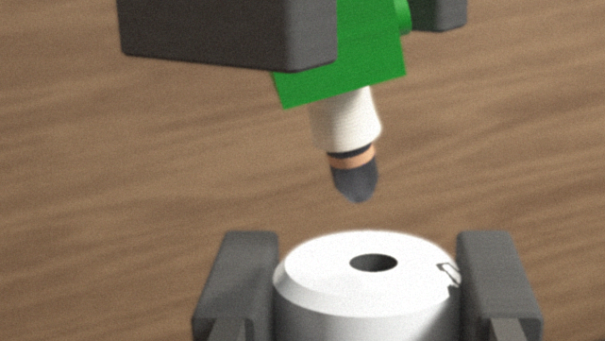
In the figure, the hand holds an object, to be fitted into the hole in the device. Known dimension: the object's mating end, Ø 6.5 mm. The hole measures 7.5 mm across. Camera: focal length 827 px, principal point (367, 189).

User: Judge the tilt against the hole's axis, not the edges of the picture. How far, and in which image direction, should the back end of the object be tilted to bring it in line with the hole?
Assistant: 10° to the right
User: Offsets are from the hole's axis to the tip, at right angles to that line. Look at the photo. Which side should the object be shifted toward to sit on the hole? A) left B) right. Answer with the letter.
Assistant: B
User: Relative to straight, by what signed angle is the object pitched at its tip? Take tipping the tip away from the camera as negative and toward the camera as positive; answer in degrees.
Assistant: -15°
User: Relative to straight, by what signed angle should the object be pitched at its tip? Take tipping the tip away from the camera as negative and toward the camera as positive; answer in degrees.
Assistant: +15°
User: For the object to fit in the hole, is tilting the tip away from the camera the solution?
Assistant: No
